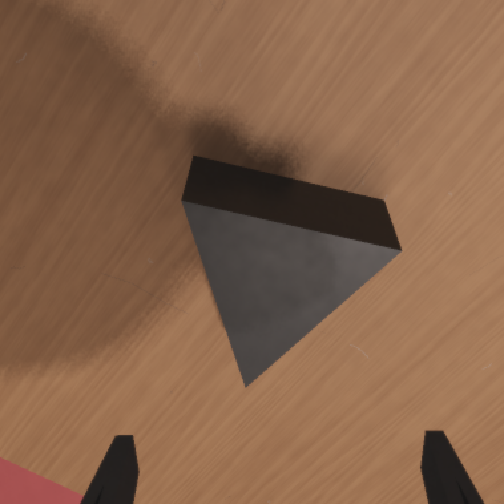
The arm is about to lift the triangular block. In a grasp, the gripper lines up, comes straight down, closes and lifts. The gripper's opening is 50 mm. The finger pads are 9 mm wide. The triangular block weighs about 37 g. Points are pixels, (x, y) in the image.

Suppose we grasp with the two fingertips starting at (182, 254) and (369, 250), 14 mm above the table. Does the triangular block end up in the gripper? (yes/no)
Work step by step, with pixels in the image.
Way in: a finger hits the triangular block at (386, 263).
Answer: no
